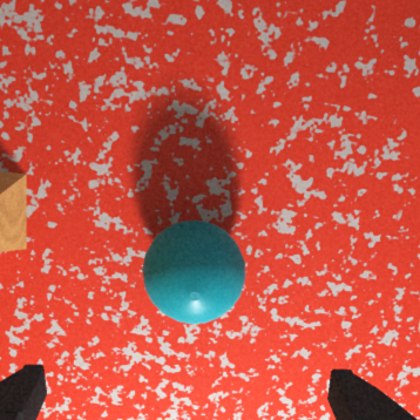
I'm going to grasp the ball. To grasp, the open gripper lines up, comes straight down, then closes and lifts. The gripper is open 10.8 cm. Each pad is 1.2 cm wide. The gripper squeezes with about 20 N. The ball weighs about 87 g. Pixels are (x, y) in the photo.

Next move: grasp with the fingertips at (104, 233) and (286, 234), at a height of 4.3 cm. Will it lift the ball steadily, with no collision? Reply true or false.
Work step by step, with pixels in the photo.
Way in: clear.
The fingers overlap it by 1.1 cm from their tips.
They meet a corner or a slope.
That's too steep for friction to hold.
Answer: false
